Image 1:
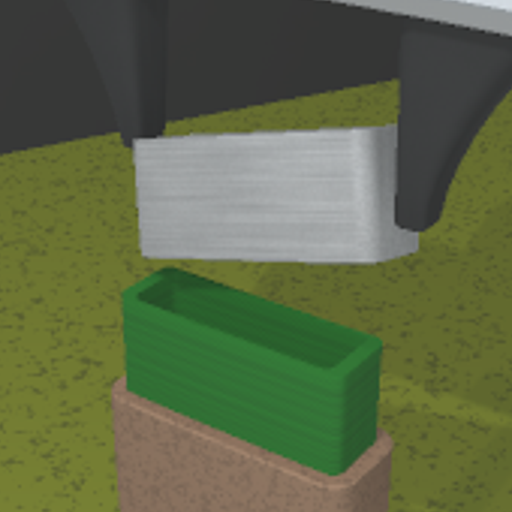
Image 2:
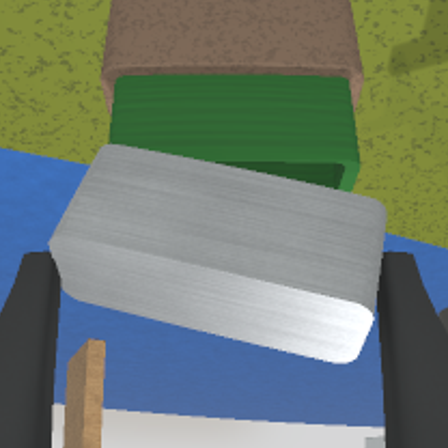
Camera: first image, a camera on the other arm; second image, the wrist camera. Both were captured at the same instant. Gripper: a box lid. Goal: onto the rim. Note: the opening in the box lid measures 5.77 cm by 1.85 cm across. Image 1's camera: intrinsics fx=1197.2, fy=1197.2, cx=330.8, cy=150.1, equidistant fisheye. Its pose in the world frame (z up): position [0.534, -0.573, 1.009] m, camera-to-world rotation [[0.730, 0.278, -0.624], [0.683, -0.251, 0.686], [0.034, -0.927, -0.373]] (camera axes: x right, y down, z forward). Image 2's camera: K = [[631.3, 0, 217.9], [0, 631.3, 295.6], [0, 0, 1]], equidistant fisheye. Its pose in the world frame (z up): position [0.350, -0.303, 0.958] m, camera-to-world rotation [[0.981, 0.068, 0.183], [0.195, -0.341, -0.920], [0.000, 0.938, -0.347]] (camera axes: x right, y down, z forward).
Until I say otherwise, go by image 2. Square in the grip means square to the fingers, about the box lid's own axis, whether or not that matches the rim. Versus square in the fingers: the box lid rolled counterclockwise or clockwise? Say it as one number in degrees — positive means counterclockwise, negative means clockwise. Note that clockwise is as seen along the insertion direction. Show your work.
Across its leading end, its midline runs from (101, 175) to (379, 236)
Square in the fingers, that would run from (102, 178) to (380, 233)
So it's rolled about 2° clockwise
So: -2
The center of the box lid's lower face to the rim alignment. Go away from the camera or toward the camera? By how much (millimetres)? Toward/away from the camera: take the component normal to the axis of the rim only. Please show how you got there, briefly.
Image 2: leading end at (237, 203), rim at (233, 179)
Image 1: leading end at (274, 254), rim at (247, 317)
Let g be the gap along the axis, d the offset away from image 2's camera, and s the offset to the right in image 2
s ≈ 0.8 mm
In image 2 it looks 5.0 mm out along the axis: 0.86 g + 0.51 d = 5.0
In image 1 it looks 13.3 mm out along the axis: 0.87 g - 0.42 d - 0.28 s = 13.3
Solving: g = 11.2 mm, d = -9.0 mm
So: 9.0 mm away
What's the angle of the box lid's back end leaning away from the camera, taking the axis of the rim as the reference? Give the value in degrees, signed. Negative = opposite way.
-15
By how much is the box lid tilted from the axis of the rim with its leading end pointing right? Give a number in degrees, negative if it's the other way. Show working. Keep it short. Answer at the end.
Leading end at (237, 203)
20 mm back along its center line: (212, 279)
If it were straight, that would be at (238, 294)
The difference has a component of 25.8 px left
At about 5.22 px/mm, that's 25.8 / 5.22 = 4.9 mm
Its back end leans asin(4.9 / 20) = 14° that way, so its leading end points right
So: 14
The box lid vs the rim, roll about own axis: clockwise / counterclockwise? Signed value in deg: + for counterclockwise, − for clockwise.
0
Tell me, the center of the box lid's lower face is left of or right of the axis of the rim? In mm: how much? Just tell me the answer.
0.8 mm right
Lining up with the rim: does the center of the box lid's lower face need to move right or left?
Left
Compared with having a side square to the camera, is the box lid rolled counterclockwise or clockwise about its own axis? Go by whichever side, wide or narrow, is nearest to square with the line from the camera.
Counterclockwise
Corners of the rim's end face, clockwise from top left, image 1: (116, 294), (167, 264), (387, 340), (342, 379)
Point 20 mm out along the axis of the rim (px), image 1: (247, 230)
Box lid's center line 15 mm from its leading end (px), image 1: (270, 182)
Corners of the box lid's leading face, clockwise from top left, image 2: (96, 139), (392, 201), (368, 267), (106, 208)
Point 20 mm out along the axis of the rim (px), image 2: (234, 259)
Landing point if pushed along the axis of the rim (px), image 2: (236, 158)
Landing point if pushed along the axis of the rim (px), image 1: (274, 301)
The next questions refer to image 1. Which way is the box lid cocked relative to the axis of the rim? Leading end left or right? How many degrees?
4 degrees right
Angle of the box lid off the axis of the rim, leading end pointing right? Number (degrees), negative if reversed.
4
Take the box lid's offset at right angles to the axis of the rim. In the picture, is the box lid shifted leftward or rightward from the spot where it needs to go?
It's shifted rightward.
